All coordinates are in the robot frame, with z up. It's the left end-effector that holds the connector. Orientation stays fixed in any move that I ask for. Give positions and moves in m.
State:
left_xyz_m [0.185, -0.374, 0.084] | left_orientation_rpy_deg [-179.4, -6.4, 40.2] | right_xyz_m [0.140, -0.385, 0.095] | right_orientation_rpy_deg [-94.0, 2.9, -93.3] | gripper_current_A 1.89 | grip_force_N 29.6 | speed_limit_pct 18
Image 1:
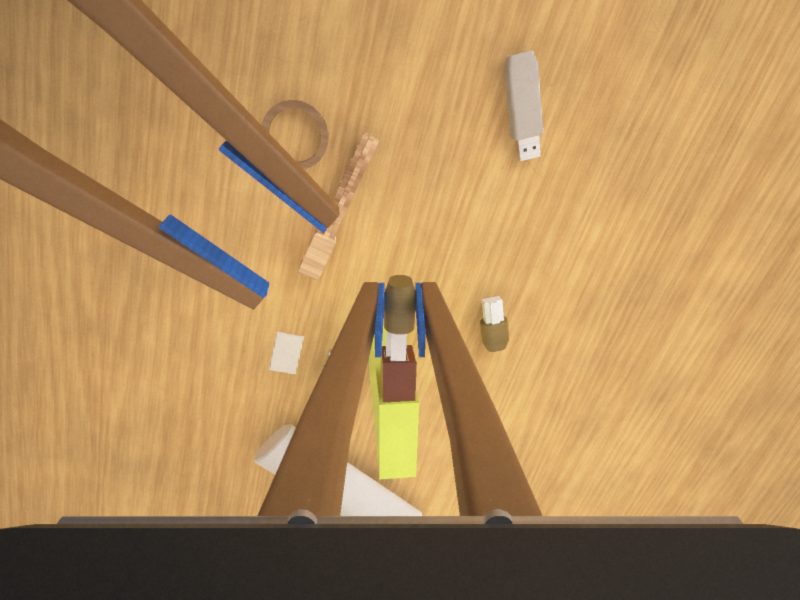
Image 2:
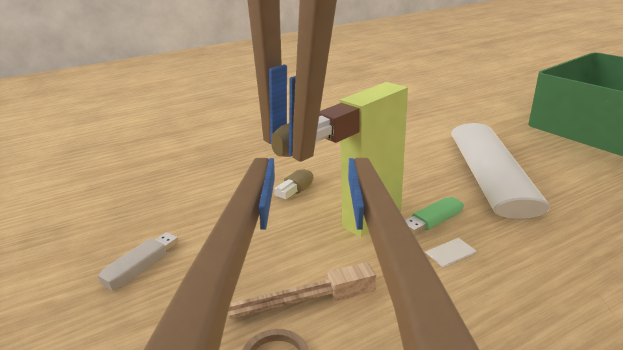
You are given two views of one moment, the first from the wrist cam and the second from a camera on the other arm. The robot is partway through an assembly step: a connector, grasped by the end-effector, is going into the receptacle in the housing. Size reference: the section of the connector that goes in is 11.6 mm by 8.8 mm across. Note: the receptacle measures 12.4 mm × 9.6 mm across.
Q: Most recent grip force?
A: 29.6 N
